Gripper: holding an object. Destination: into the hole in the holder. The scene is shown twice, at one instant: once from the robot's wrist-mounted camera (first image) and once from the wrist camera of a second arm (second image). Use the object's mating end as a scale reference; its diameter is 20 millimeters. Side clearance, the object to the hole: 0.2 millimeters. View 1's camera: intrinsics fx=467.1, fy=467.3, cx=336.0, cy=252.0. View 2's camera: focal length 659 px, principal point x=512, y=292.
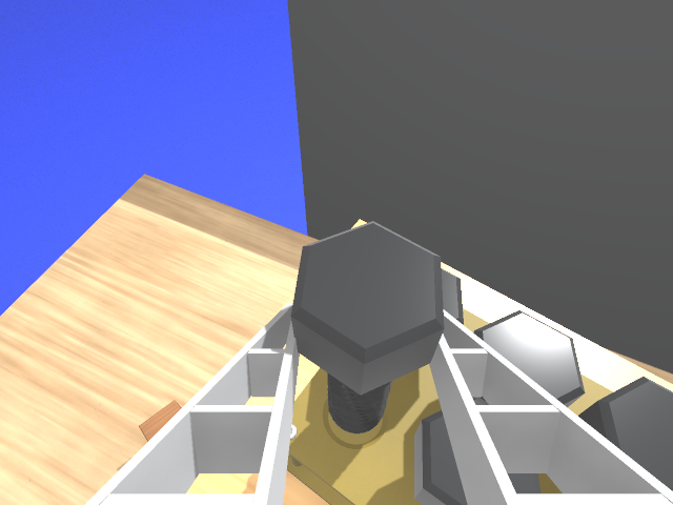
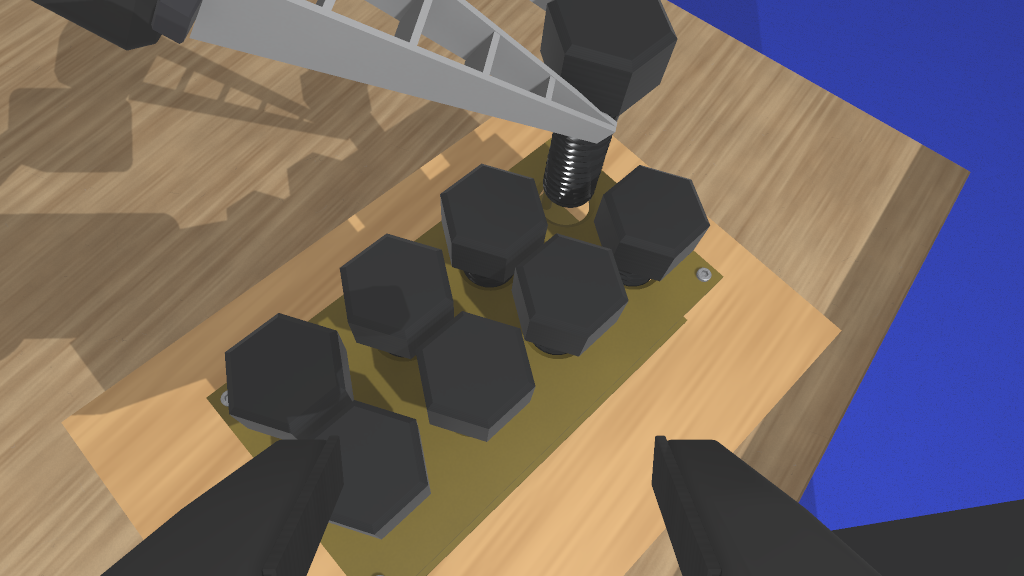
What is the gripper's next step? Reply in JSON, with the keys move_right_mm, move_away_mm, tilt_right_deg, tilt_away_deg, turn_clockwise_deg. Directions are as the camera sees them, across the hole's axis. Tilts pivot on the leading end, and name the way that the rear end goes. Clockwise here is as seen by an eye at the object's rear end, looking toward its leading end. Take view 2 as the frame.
{"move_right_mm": 0.0, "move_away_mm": 0.0, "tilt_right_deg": 0, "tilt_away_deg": 0, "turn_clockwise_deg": 0}
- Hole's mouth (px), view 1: x=355, y=414
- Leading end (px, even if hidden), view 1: x=356, y=405
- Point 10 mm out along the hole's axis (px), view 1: x=356, y=405
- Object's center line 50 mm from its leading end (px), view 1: x=362, y=344
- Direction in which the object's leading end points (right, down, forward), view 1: [0.00, 0.59, 0.81]
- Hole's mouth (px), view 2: x=564, y=200
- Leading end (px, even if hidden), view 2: x=568, y=186
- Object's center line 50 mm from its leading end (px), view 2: x=592, y=96
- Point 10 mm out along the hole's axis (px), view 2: x=568, y=185
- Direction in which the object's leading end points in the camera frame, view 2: [-0.07, 0.41, 0.91]
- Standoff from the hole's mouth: 9 mm
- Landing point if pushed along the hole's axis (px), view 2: x=564, y=200
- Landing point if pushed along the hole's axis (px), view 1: x=355, y=414
